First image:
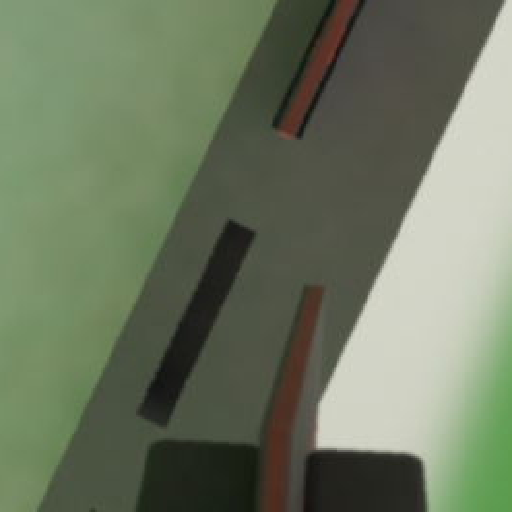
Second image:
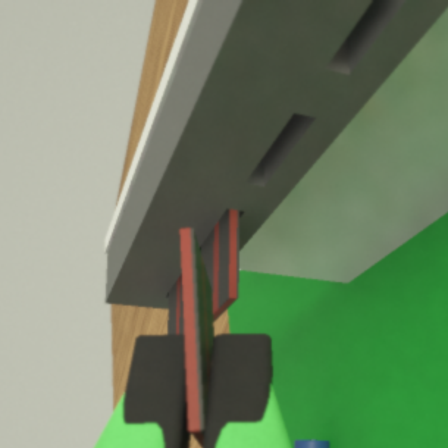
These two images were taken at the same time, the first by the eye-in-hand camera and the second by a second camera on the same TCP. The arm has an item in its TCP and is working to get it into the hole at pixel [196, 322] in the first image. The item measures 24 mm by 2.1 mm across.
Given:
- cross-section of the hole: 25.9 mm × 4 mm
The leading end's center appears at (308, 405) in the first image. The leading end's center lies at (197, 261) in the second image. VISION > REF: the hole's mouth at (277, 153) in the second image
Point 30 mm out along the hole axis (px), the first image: (154, 410)
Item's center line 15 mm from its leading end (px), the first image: (292, 481)
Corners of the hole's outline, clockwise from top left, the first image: (227, 218), (257, 232), (165, 428), (135, 414)
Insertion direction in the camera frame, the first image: [-0.01, 0.03, 1.00]
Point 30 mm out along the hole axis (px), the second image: (278, 313)
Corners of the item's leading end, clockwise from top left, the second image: (180, 228), (193, 226), (211, 288), (200, 289)
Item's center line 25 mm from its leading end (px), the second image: (204, 403)
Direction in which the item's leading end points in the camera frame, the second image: [-0.09, -0.95, 0.31]
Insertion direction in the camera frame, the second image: [-0.01, -0.97, 0.24]
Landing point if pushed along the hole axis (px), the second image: (199, 149)
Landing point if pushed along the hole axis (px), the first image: (309, 344)
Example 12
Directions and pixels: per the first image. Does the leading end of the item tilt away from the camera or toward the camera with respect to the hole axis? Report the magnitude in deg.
Toward, 5 deg
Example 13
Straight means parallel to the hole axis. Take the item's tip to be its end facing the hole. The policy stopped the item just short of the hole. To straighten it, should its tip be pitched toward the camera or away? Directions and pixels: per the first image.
Its tip should be pitched away from the camera.
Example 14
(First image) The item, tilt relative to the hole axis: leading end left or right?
Right
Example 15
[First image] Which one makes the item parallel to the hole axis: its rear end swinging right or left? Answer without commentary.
Right
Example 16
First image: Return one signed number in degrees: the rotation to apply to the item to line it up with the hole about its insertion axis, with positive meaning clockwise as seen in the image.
22
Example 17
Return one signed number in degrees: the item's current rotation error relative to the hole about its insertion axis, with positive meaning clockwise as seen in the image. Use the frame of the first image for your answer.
-22
